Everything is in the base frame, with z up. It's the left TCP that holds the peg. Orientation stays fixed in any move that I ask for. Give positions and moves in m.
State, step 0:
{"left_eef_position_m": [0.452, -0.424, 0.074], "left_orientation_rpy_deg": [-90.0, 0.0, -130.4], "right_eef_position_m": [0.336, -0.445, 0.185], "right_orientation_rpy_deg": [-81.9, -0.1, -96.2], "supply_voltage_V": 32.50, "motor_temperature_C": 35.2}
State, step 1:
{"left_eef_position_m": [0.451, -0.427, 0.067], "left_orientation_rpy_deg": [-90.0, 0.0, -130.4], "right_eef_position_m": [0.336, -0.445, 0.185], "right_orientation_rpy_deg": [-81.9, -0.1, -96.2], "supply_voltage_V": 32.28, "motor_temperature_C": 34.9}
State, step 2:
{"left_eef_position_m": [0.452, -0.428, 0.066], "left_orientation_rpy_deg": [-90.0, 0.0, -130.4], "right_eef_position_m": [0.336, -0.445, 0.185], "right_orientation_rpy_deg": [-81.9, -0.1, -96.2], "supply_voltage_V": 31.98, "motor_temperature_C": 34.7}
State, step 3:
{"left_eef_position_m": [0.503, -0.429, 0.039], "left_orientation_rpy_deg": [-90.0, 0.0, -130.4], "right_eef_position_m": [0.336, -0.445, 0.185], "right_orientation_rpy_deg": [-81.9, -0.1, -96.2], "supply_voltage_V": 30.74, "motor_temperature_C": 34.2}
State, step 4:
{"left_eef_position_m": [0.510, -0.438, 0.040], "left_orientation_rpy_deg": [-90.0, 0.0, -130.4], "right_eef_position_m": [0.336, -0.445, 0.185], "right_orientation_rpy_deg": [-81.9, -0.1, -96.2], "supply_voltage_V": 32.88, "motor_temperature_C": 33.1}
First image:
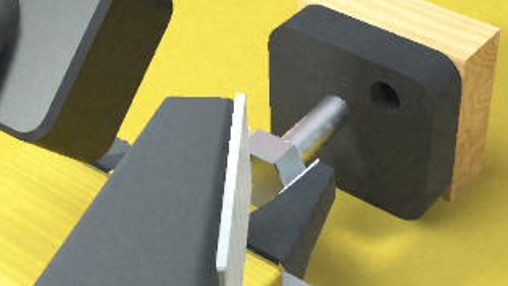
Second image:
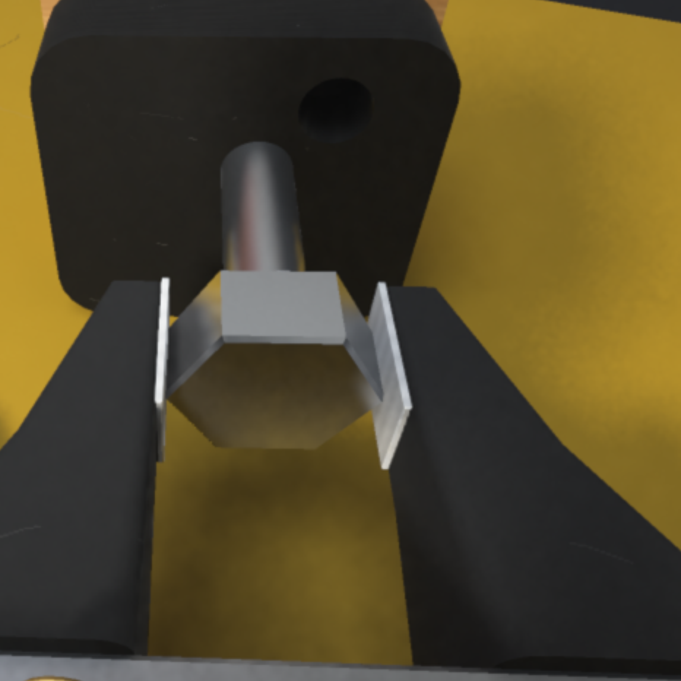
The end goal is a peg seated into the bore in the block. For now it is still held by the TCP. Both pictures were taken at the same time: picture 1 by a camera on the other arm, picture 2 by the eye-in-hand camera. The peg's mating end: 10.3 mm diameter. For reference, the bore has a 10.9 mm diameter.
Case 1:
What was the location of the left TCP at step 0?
[0.452, -0.424, 0.074]
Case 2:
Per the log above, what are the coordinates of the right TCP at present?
[0.336, -0.445, 0.185]
